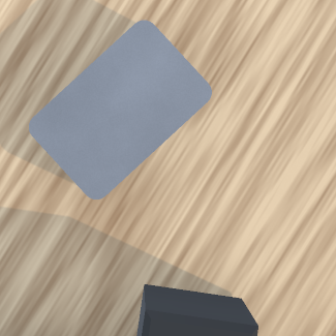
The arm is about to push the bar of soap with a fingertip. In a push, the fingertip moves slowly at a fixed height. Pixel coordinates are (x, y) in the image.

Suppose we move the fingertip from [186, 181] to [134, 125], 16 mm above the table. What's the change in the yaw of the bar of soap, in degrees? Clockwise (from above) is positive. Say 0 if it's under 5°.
0
